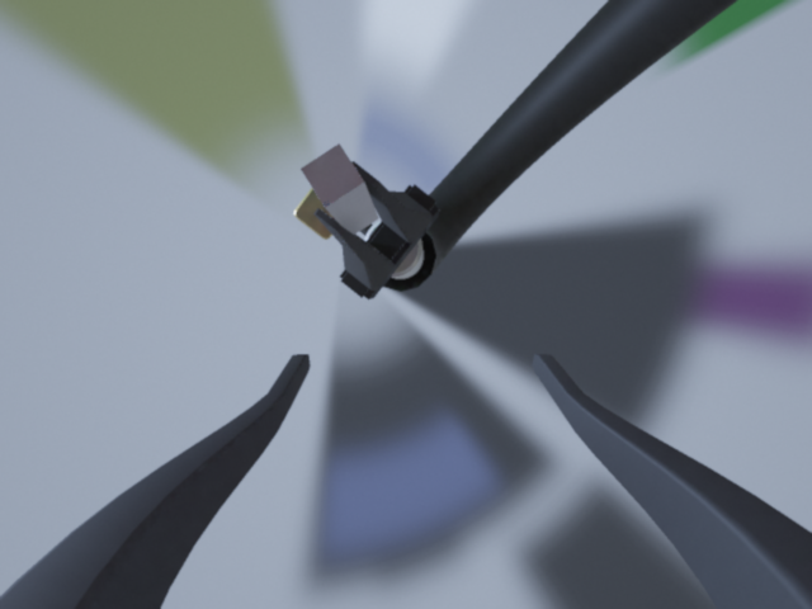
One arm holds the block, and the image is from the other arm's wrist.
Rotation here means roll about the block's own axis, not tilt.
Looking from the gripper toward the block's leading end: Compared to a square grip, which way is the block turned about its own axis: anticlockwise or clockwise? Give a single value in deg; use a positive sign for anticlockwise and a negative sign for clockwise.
19

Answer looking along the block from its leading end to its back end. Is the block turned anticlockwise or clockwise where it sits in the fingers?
Clockwise

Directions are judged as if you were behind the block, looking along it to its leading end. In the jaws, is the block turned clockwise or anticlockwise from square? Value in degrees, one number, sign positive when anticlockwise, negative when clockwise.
19

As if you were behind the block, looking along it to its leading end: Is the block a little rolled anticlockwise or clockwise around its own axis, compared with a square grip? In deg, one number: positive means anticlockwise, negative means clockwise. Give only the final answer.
19
